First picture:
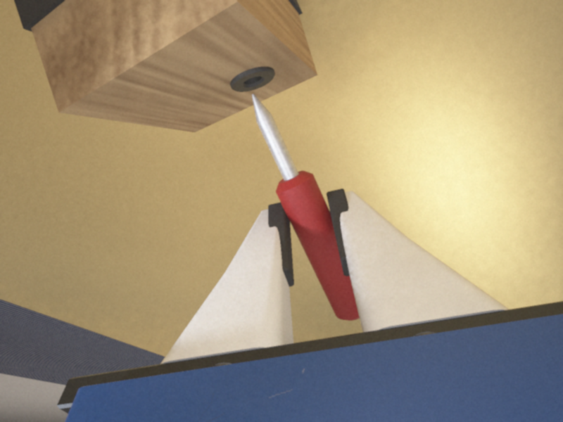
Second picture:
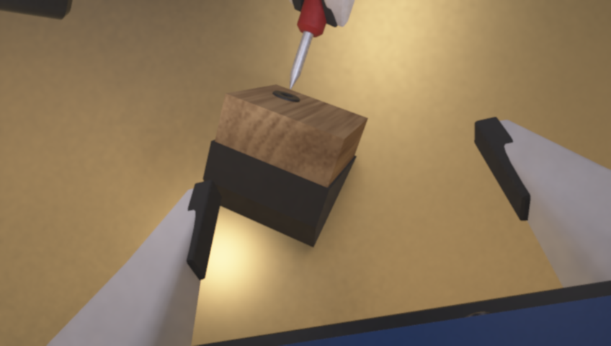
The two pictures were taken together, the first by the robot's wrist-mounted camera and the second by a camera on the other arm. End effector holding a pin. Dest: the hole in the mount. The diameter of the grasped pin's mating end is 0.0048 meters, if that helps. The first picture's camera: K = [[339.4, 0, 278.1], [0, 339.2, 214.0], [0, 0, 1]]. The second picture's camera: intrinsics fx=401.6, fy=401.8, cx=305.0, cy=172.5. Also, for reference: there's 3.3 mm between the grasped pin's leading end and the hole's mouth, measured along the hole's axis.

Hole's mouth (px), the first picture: (253, 82)
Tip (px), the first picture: (252, 94)
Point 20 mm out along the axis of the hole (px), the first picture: (275, 150)
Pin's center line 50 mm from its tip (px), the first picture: (323, 245)
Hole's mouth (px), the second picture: (286, 95)
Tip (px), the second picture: (290, 88)
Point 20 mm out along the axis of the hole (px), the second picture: (299, 51)
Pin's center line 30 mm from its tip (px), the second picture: (311, 24)
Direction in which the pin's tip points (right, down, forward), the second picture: [-0.32, 0.94, 0.09]
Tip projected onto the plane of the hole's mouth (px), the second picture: (288, 95)
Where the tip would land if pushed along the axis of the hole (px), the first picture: (249, 83)
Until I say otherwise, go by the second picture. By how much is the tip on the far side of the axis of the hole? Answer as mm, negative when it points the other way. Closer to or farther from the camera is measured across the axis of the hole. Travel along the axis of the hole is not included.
-1
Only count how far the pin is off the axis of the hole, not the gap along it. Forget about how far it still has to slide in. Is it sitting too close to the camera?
Yes
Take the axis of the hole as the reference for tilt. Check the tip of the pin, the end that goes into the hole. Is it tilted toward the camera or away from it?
Toward the camera
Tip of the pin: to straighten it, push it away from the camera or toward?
Away
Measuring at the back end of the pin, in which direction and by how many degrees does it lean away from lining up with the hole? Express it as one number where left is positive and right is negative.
-2°
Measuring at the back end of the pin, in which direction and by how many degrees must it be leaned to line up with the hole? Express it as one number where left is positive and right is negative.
+2°
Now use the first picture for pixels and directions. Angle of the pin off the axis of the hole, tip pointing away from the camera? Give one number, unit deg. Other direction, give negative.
-14
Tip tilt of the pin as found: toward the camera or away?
As found, the tip is tilted 14° toward the camera.
